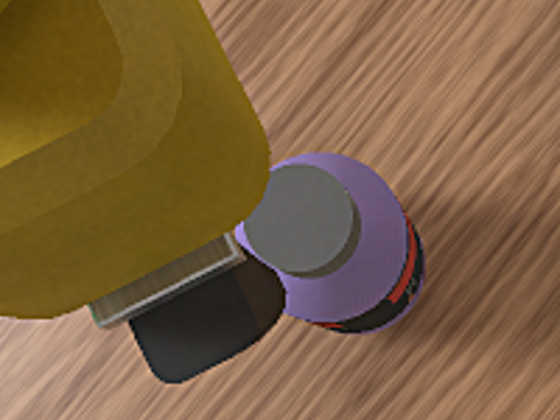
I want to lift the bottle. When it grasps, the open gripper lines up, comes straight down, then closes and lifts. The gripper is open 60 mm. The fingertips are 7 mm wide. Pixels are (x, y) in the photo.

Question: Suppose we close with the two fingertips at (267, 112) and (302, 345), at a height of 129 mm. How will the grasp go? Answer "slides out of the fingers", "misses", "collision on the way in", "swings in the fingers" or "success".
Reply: misses
